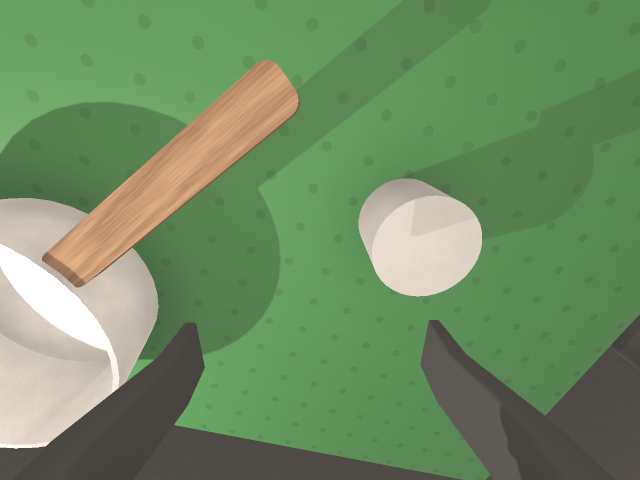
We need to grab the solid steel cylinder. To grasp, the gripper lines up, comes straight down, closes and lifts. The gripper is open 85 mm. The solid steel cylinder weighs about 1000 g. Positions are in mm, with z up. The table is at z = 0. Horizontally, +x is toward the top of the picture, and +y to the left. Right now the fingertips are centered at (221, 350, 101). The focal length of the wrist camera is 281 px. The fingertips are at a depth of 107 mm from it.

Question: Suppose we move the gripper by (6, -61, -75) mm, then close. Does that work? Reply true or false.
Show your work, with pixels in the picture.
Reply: Open fingertips: (342, 248) and (478, 247)
Their height above the table: 27 mm
Way in: clear.
The fingers overlap it by 21 mm from their tips.
Width at the pads: 59 mm
Once gripped, the pads press on it head-on.
Weight: about 1000 g
Center of mass: (412, 233), 9 mm horizontally from the middle of where it's gripped
The pads can hold that.
Answer: true

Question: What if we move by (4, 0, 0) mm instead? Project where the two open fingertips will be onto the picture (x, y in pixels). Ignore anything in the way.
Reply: (199, 339) and (425, 336)

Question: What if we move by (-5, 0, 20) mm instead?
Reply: (179, 403) and (443, 399)
